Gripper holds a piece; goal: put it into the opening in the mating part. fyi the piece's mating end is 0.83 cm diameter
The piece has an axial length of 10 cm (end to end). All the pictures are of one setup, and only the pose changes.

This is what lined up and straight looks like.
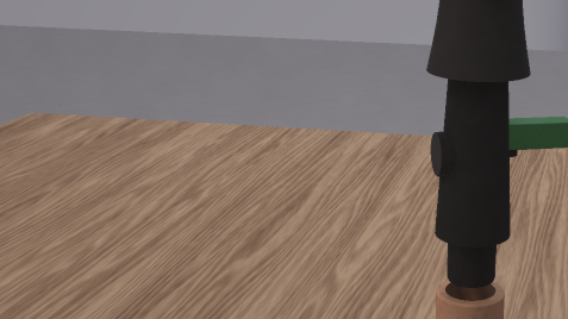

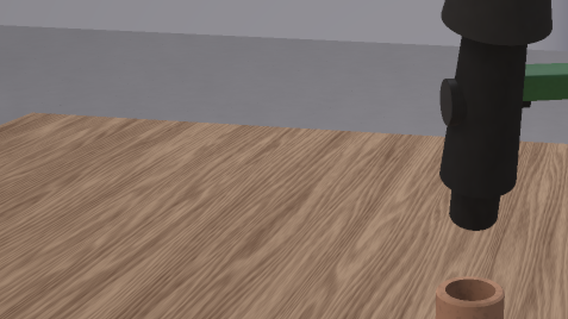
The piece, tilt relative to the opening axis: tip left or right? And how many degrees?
3.9° left
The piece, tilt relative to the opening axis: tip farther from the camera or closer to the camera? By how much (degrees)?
15.9° farther
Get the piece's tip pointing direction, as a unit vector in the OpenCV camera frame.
[-0.11, 0.78, 0.61]
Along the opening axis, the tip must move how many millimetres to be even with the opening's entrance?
12.6 mm

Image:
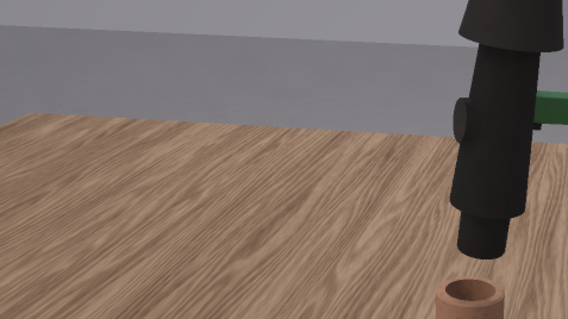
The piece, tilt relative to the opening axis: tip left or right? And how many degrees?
5.3° left
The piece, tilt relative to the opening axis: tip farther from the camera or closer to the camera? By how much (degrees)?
1.7° farther
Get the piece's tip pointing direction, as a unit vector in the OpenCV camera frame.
[-0.14, 0.91, 0.40]
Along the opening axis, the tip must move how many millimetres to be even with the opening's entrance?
7.7 mm

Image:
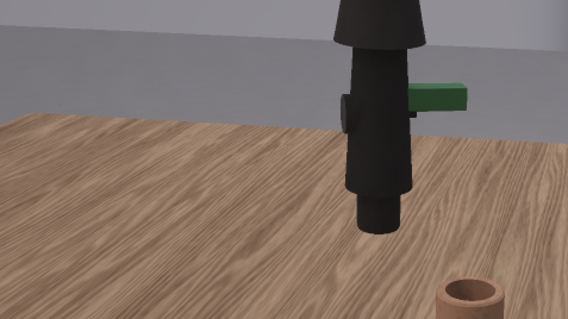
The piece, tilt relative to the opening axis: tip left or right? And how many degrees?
0.9° left
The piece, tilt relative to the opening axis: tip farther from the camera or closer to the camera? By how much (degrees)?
1.1° farther
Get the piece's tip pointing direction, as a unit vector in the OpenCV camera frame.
[-0.06, 0.92, 0.39]
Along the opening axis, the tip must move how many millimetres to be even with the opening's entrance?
3.1 mm

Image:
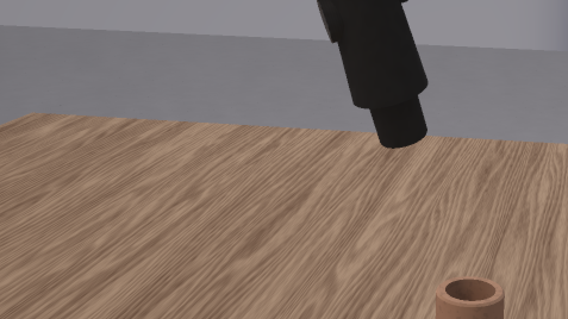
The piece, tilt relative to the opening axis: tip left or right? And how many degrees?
15.3° right
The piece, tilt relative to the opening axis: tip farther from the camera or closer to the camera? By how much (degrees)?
9.3° farther
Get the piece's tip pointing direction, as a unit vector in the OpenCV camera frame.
[0.21, 0.83, 0.52]
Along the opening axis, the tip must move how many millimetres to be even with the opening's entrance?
25.2 mm

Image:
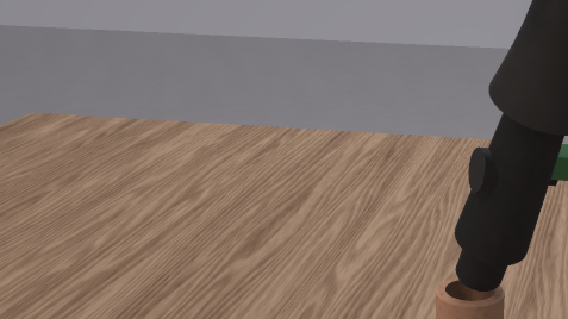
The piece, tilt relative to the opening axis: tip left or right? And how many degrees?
13.4° left
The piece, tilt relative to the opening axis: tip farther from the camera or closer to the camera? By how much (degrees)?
17.5° farther
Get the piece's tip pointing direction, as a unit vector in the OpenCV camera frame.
[-0.27, 0.74, 0.62]
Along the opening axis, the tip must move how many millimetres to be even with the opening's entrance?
2.5 mm

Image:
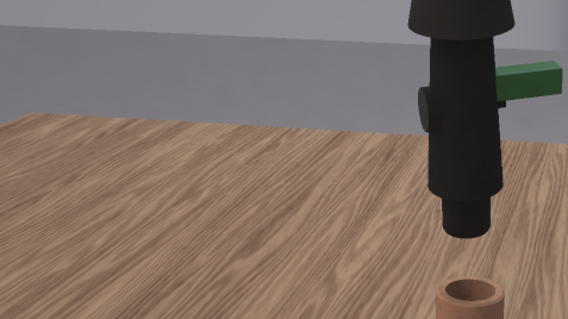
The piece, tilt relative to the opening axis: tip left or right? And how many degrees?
2.9° right
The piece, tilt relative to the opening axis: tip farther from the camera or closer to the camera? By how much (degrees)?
8.5° farther
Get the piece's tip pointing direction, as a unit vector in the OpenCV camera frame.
[0.01, 0.86, 0.51]
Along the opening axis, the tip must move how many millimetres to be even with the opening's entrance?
10.1 mm

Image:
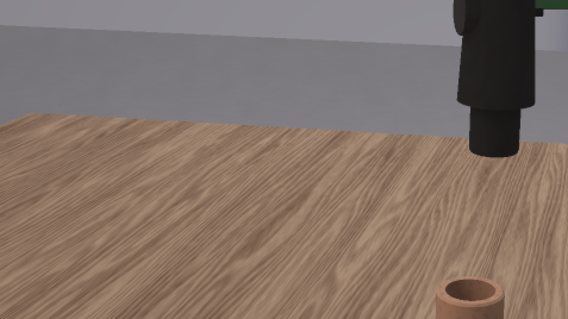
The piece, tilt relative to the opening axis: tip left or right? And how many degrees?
0.0°
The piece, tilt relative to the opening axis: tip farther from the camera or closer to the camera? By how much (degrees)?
0.0°
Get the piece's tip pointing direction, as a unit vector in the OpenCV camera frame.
[-0.04, 0.92, 0.38]
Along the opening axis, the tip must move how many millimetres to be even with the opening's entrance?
24.4 mm
